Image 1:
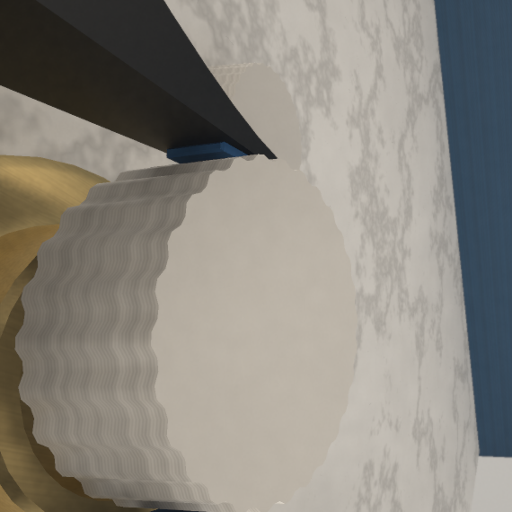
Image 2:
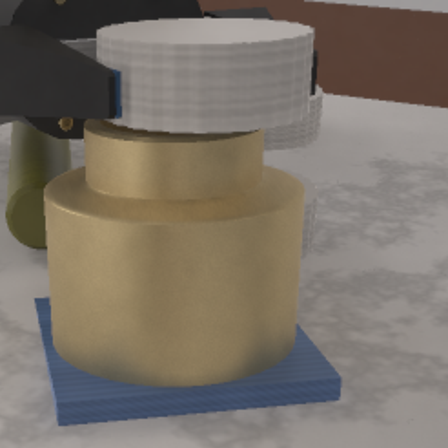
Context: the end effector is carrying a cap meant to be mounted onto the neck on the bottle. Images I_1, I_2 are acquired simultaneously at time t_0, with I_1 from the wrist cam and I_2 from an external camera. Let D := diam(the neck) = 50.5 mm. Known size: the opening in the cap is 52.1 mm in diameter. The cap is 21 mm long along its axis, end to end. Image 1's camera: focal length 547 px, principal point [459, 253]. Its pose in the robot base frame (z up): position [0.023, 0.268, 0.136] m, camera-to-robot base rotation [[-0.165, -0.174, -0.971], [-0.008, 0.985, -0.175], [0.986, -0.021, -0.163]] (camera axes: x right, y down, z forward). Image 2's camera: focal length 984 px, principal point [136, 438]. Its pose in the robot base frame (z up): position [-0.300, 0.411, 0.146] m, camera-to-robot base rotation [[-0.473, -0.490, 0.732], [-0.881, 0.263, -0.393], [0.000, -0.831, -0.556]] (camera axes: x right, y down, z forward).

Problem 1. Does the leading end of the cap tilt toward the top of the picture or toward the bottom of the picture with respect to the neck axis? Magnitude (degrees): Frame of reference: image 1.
0°

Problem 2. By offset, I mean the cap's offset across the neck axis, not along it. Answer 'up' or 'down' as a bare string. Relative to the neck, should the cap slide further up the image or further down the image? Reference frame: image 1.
down

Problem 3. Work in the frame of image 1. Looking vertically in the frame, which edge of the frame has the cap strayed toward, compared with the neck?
The top edge

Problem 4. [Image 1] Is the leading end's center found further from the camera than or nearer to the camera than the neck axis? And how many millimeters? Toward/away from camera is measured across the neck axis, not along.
5.2 mm further

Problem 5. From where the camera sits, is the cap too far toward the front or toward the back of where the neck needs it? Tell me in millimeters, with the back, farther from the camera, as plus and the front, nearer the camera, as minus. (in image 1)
+5.2 mm
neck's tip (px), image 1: [144, 366]
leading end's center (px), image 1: [181, 329]
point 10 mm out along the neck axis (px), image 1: [195, 366]
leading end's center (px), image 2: [203, 111]
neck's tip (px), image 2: [173, 119]
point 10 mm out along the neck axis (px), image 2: [174, 81]
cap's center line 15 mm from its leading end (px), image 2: [204, 53]
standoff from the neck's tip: 2.3 mm
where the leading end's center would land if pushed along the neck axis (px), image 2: [202, 119]
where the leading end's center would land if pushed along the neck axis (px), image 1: [170, 330]
